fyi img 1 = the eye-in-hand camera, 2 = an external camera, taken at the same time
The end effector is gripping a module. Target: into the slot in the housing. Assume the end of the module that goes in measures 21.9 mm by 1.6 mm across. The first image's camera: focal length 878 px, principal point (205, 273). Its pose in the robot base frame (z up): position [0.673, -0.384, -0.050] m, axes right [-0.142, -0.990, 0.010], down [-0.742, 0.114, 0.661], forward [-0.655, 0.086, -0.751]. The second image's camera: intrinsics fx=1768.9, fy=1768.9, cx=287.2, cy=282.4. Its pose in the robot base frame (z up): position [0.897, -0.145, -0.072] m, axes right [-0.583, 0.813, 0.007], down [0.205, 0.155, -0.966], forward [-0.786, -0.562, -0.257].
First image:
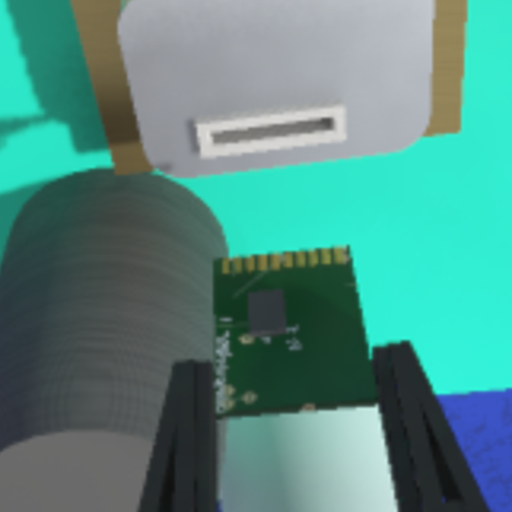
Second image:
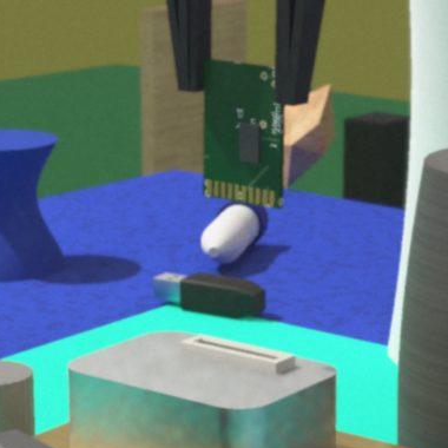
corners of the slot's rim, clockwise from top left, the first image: (210, 133), (332, 118), (333, 131), (212, 146)
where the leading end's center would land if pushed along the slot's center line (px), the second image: (242, 348)
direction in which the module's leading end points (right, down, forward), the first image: [0.00, -0.67, 0.75]
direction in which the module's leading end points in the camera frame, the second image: [-0.02, 0.97, 0.26]
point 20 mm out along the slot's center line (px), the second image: (237, 265)
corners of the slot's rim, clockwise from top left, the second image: (194, 341), (202, 338), (281, 355), (273, 358)
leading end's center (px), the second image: (242, 202)
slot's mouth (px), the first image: (271, 132)
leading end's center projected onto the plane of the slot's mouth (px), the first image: (267, 137)
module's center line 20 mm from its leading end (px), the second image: (243, 115)
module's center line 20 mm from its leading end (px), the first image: (290, 345)
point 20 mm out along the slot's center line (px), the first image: (279, 194)
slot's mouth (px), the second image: (237, 348)
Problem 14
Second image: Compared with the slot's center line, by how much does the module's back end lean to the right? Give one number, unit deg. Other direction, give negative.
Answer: 0.8
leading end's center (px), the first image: (281, 255)
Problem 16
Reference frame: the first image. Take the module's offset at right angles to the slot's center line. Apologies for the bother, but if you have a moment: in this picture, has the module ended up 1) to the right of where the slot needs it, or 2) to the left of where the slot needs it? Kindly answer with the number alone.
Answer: 2
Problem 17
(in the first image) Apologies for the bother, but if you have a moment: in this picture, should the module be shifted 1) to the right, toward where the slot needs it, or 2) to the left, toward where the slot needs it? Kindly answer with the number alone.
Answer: 1
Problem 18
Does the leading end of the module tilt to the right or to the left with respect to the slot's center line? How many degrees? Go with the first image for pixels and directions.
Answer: right, 0.7 degrees
